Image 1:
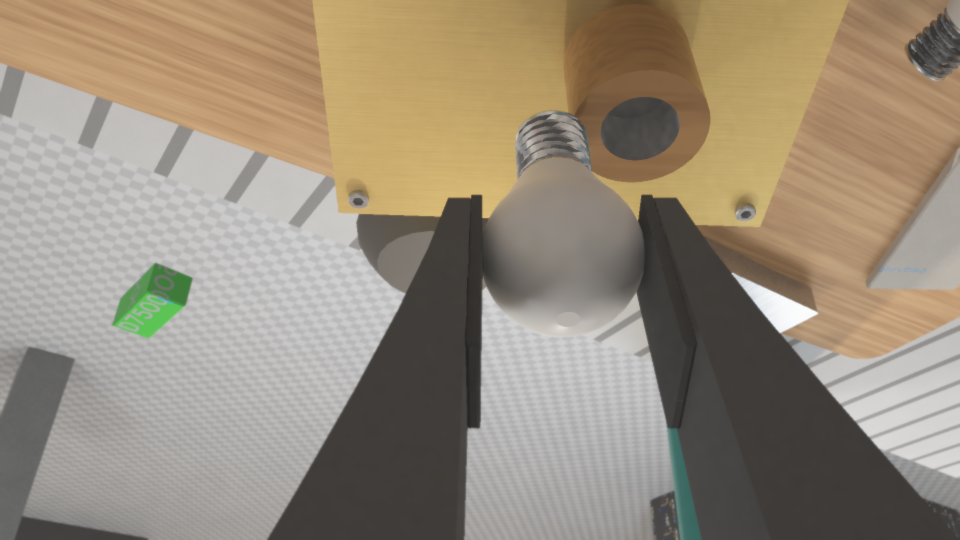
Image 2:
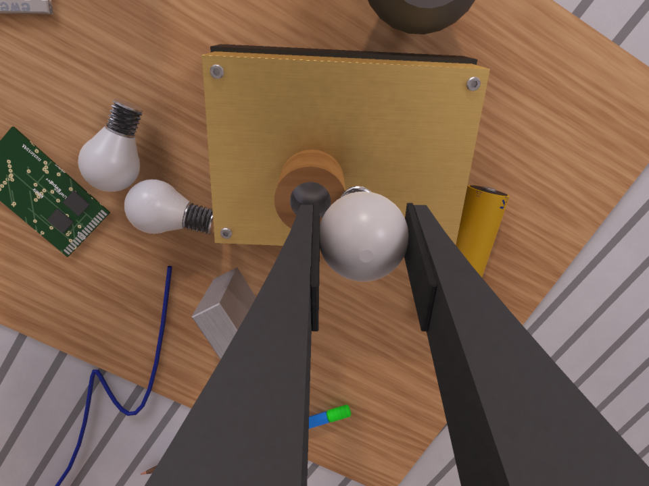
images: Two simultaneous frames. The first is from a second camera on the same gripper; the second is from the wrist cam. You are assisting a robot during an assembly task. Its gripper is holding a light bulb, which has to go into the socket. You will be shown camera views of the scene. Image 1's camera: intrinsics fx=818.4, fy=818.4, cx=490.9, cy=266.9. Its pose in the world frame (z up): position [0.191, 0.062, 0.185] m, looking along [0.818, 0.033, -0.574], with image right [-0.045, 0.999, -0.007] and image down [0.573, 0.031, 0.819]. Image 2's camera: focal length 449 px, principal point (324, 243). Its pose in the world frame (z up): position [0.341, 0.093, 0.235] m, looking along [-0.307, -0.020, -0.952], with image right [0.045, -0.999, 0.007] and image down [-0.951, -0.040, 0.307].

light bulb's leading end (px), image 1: (550, 136)
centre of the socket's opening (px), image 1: (640, 129)
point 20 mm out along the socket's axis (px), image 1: (654, 199)
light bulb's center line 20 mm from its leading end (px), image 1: (557, 210)
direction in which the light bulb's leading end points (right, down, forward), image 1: [-0.01, -0.75, 0.66]
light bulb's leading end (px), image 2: (357, 203)
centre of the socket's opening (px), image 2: (310, 201)
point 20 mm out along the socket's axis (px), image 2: (308, 223)
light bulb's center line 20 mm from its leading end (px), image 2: (360, 223)
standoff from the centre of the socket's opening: 2.2 mm
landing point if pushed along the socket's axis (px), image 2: (357, 201)
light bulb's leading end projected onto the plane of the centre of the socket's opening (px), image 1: (550, 129)

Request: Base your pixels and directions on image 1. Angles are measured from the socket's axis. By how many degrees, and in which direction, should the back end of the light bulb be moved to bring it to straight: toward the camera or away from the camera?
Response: 2°, toward the camera

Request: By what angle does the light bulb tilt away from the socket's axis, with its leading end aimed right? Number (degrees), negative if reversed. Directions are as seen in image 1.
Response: 0

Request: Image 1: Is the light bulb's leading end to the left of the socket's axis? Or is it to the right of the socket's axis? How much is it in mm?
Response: 17.0 mm left
